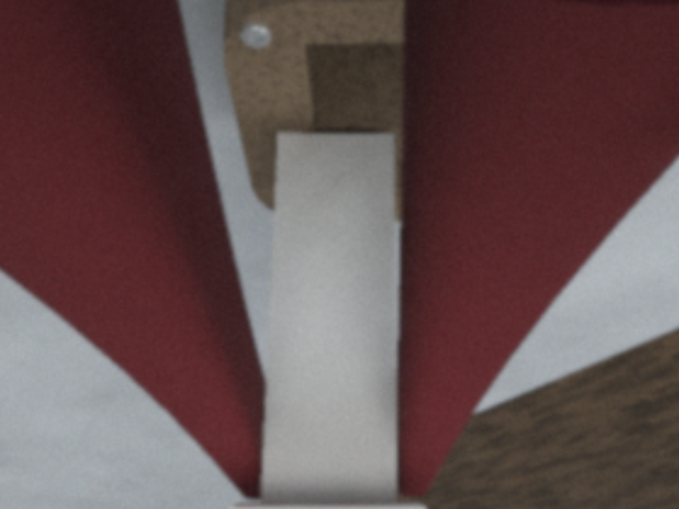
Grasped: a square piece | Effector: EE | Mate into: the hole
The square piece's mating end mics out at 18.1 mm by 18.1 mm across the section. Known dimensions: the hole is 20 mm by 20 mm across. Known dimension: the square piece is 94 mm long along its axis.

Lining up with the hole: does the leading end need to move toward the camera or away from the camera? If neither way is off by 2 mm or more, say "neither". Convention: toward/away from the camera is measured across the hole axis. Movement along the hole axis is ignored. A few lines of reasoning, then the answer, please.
Leading end at [338, 173], hole at [376, 87]
Gap along the axis ≈ 3.6 mm
Pushed straight in, it lands at [338, 153]
Its miss has a component of 66.1 px away from the camera
Scale that way ≈ 3.84 px/mm
Offset = 66.1 / 3.84 = 17.2 mm
Answer: Toward
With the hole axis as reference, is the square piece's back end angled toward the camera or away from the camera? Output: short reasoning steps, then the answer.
If it were straight, the square piece would be seen about 58° from end-on
It's seen about 49° from end-on
Its back end leans 58 - 49 = 9° toward the camera, so its leading end points away from the camera
Answer: Toward
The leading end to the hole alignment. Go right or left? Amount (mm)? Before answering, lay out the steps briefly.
Leading end at [338, 173], hole at [376, 87]
Gap along the axis ≈ 3.6 mm
Pushed straight in, it lands at [338, 153]
Its miss has a component of 39.4 px left
Scale that way ≈ 6.39 px/mm
Offset = 39.4 / 6.39 = 6.2 mm
Answer: Right, 6.2 mm
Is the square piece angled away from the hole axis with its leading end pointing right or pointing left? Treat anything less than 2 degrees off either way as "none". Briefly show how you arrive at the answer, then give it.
Leading end at [338, 173]
50 mm back along its center line: [333, 444]
If it were straight, that would be at [340, 464]
The difference has a component of 6.1 px left
At about 6.78 px/mm, that's 6.1 / 6.78 = 0.9 mm
Its back end leans asin(0.9 / 50) = 1° that way, so its leading end points right
Answer: none
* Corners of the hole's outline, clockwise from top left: [304, 43], [445, 42], [441, 126], [314, 128]
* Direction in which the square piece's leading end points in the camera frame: [-0.01, -0.91, 0.42]
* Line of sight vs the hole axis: 54 degrees
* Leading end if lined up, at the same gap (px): [377, 108]
